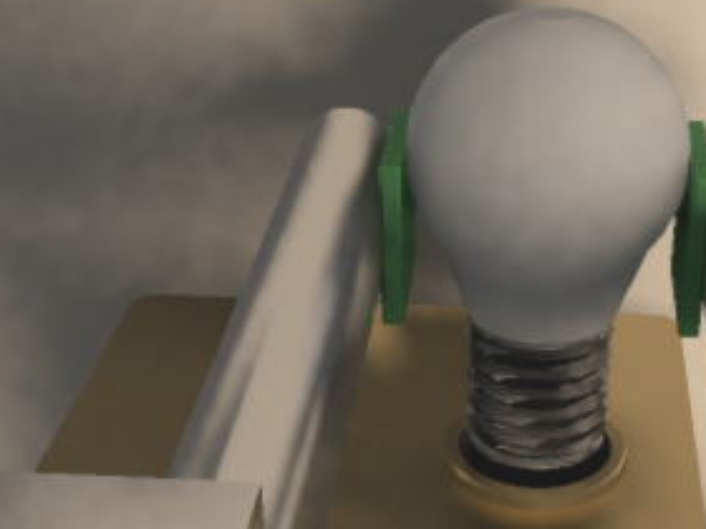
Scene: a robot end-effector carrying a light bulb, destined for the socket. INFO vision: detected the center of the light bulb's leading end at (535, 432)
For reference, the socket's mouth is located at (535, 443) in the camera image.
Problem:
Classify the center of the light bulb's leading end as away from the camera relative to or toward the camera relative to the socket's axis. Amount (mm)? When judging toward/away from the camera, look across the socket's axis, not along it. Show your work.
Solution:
Leading end at (535, 432), socket at (535, 443)
Gap along the axis ≈ 1.2 mm
Pushed straight in, it lands at (535, 441)
Its miss has a component of 2.6 px away from the camera
Scale that way ≈ 4.61 px/mm
Offset = 2.6 / 4.61 = 0.6 mm
=> Away, 0.6 mm

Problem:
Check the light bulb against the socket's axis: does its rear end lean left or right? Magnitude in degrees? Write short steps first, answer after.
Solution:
Leading end at (535, 432)
50 mm back along its center line: (553, 24)
If it were straight, that would be at (552, 24)
The difference has a component of 0.5 px right
At about 9.74 px/mm, that's 0.5 / 9.74 = 0.1 mm
Its rear end leans asin(0.1 / 50) = 0° that way
=> 0 degrees
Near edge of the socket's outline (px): (533, 488)
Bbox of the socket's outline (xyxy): [458, 403, 611, 488]
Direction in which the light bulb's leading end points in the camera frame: [-0.03, 0.87, 0.48]
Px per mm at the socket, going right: 8.4
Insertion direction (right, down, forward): [-0.03, 0.88, 0.48]
